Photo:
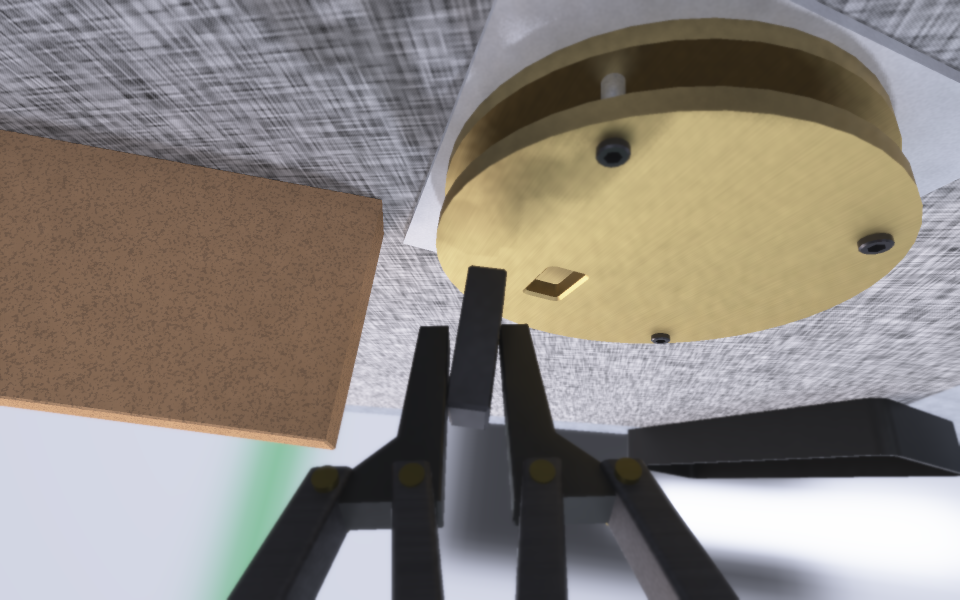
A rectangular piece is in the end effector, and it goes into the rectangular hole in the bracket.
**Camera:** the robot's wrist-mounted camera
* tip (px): (487, 283)
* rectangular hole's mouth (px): (554, 284)
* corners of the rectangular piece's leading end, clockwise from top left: (471, 264), (504, 268), (501, 300), (472, 296)
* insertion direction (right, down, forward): [0.11, -0.91, 0.40]
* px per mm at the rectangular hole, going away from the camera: 1.4
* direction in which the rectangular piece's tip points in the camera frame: [0.13, -0.87, 0.47]
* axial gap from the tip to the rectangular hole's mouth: 12.1 mm
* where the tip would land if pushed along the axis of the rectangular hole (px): (492, 244)
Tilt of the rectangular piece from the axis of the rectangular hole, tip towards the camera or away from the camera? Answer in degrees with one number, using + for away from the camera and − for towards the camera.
4
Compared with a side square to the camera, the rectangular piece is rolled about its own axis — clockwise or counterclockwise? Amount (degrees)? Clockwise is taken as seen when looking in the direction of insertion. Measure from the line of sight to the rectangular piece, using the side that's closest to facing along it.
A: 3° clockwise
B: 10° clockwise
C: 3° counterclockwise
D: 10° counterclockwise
C
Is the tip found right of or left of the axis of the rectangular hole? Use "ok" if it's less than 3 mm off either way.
left
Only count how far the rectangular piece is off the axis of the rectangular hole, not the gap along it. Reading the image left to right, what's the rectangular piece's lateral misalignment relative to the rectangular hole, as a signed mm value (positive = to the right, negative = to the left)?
-19.1 mm
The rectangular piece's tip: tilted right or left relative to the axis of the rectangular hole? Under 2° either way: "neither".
neither
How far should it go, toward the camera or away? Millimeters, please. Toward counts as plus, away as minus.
-21.9 mm
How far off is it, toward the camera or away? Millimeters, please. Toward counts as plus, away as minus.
+21.9 mm
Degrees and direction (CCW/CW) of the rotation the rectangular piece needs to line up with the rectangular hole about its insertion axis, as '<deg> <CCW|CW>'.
19 CW
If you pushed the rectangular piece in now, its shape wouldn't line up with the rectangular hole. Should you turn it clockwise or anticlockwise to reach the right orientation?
Turn it clockwise.
